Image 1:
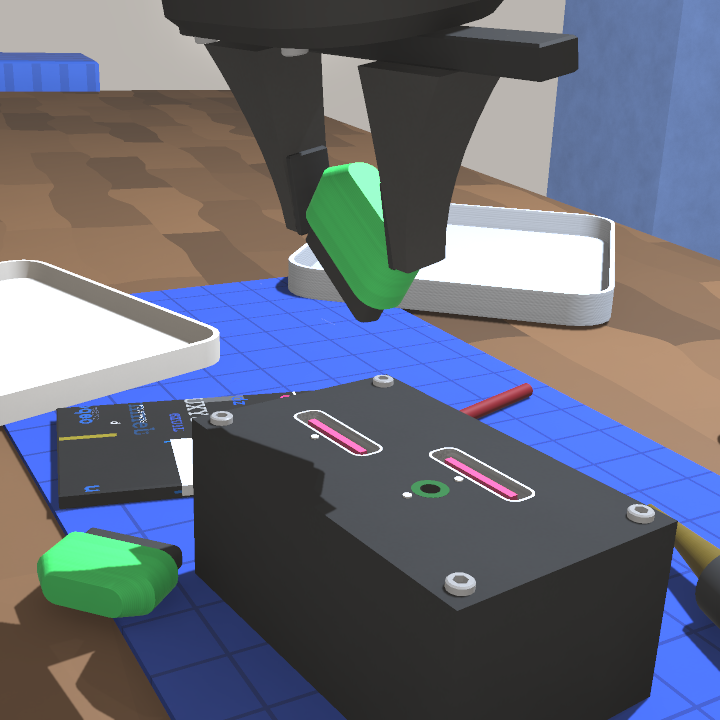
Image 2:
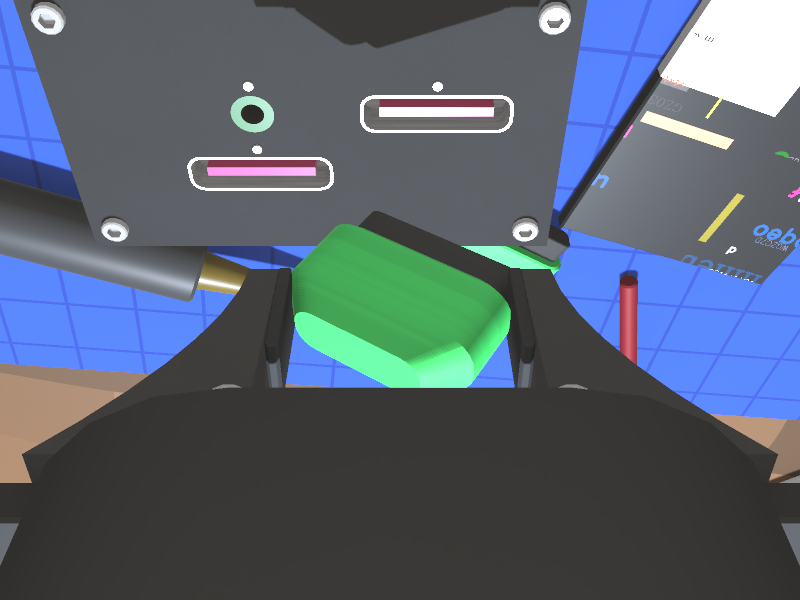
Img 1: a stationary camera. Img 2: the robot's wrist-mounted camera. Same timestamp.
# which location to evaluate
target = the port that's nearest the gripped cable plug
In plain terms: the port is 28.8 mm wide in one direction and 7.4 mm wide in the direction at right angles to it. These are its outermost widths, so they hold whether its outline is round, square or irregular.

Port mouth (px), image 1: [336, 431]
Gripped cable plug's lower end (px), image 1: [341, 278]
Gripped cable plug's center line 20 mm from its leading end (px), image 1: [372, 215]
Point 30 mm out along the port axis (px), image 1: [340, 316]
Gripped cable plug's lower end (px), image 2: [442, 252]
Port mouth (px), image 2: [436, 114]
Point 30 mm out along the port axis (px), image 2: [441, 215]
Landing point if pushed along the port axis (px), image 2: [435, 113]
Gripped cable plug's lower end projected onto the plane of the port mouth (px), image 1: [336, 432]
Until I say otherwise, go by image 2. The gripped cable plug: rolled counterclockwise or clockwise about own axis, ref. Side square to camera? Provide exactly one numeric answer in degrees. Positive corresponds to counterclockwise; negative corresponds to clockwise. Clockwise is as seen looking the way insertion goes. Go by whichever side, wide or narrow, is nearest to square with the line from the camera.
26
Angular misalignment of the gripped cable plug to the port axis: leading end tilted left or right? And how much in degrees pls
Right, 32°
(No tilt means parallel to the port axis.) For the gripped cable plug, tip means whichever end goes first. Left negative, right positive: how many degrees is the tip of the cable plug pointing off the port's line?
32°
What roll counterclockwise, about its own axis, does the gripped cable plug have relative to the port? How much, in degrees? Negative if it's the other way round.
0
